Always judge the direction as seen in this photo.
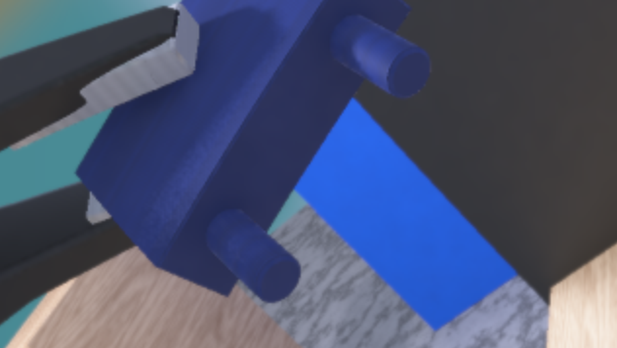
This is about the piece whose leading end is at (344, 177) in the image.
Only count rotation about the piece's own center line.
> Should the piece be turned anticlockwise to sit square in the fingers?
No
